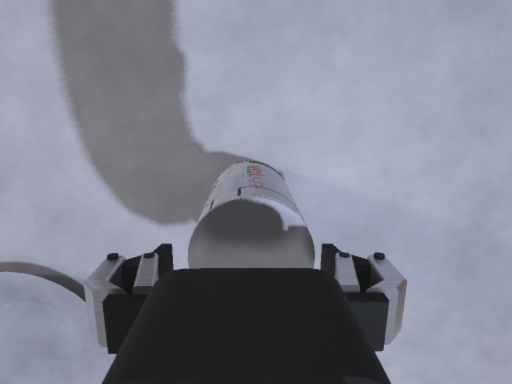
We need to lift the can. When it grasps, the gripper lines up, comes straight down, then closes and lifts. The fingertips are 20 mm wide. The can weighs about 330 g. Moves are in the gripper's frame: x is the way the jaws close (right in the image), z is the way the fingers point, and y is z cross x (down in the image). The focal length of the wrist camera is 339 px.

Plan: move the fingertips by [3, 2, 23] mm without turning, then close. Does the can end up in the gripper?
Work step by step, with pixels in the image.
Open fingertips: [187, 247] and [316, 246]
Their height above the table: 108 mm
Way in: clear.
The fingers overlap it by 14 mm from their tips.
Width at the pads: 65 mm
Once gripped, the pads press on it head-on.
Weight: about 330 g
Center of mass: [250, 220], 1 mm horizontally from the middle of where it's gripped
The pads can hold that.
Answer: Yes

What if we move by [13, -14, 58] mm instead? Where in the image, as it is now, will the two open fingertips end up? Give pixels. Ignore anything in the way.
[211, 202] and [322, 202]

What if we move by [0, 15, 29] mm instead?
[185, 264] and [308, 264]

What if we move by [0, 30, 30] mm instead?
[186, 286] and [307, 285]

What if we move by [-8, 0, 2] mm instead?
[157, 260] and [303, 260]

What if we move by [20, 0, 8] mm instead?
[216, 255] and [356, 254]

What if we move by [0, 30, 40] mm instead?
[189, 278] and [304, 278]

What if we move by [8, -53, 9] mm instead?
[189, 151] and [340, 152]

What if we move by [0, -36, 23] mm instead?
[179, 180] and [316, 181]
